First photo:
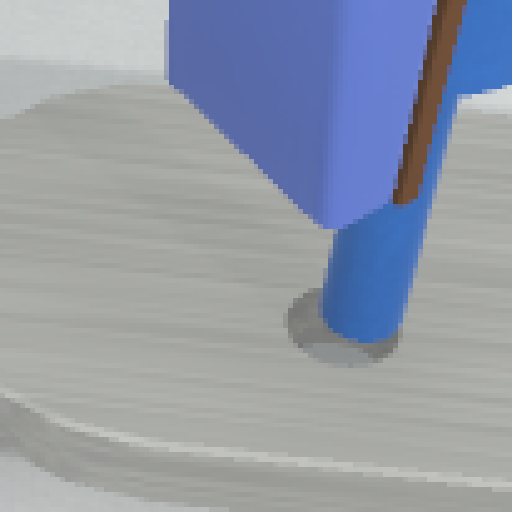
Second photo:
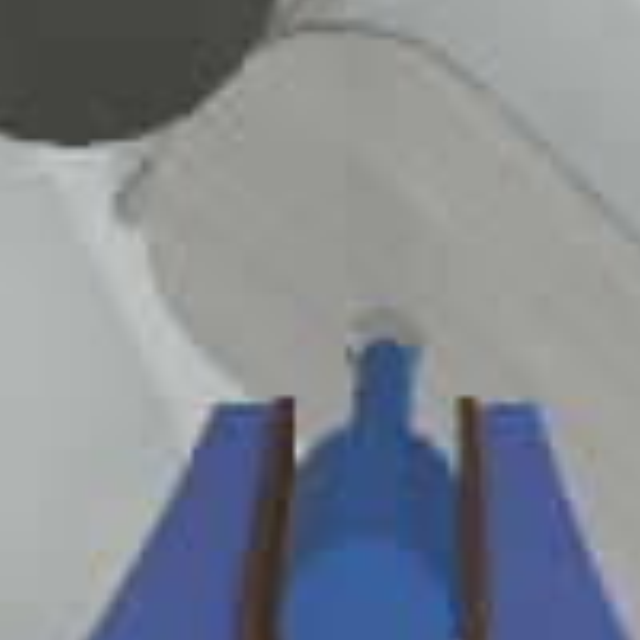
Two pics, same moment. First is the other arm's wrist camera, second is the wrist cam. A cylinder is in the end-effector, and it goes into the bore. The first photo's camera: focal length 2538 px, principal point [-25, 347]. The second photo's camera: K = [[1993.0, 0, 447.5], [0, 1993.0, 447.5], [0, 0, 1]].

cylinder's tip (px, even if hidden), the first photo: [359, 316]
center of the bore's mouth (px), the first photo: [343, 326]
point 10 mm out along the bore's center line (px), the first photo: [362, 214]
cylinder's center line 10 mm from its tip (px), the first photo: [383, 217]
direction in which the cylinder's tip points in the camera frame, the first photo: [-0.03, 0.61, 0.79]
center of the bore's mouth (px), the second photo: [383, 344]
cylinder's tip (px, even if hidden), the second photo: [384, 362]
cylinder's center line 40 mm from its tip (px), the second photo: [370, 564]
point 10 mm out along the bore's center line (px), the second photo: [387, 376]
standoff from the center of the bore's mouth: 1.9 mm
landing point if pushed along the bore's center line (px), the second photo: [384, 356]
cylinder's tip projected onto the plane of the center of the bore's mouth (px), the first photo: [356, 336]
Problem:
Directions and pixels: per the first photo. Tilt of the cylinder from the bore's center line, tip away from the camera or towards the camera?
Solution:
away
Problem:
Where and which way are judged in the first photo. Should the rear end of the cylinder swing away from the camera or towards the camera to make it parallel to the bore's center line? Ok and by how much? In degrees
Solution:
away, 6.8 deg
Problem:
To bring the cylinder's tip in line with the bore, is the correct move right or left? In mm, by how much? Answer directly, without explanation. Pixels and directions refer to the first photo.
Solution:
left, 1.0 mm
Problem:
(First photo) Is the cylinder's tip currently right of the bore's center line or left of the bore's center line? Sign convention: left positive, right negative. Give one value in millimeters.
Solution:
-1.0
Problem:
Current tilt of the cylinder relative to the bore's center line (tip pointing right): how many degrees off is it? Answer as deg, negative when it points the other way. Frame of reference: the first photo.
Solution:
-1.9
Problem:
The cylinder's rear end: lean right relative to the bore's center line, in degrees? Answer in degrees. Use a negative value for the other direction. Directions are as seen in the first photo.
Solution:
1.9
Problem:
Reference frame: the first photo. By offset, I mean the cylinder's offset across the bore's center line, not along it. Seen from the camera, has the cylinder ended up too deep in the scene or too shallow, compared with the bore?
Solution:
Too shallow
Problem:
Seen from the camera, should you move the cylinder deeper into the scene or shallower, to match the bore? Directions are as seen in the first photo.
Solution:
Deeper
